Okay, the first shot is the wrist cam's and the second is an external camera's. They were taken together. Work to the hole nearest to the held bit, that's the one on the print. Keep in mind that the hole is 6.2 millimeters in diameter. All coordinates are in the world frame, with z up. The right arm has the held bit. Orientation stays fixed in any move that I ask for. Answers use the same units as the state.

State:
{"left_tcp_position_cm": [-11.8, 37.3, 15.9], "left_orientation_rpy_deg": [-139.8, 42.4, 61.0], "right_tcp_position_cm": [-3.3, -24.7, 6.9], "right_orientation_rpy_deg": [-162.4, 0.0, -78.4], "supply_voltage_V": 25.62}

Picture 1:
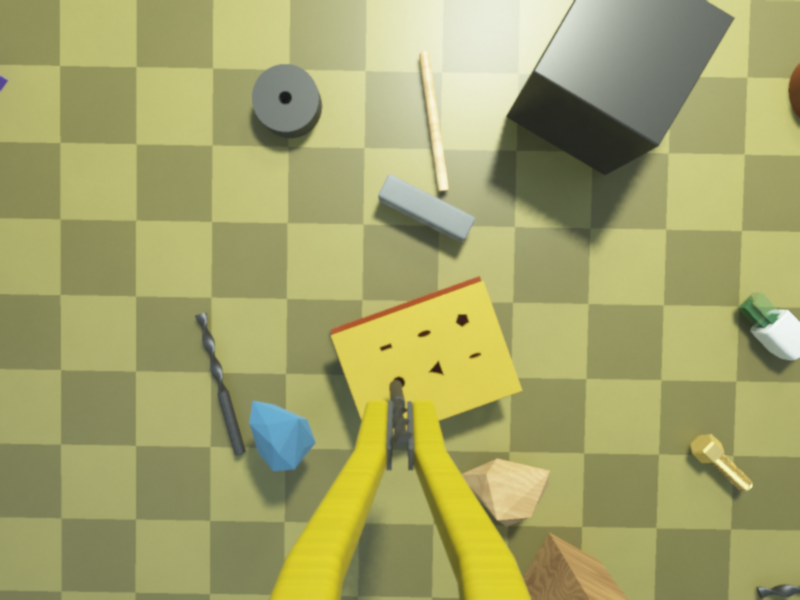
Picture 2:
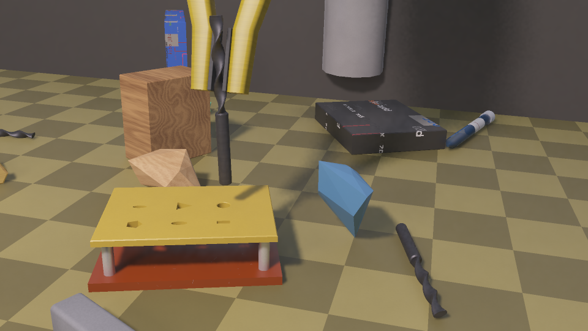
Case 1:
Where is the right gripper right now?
[-3.3, -24.7, 6.9]
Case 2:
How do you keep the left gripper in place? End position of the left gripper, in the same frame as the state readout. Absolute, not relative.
[-11.8, 37.3, 15.9]
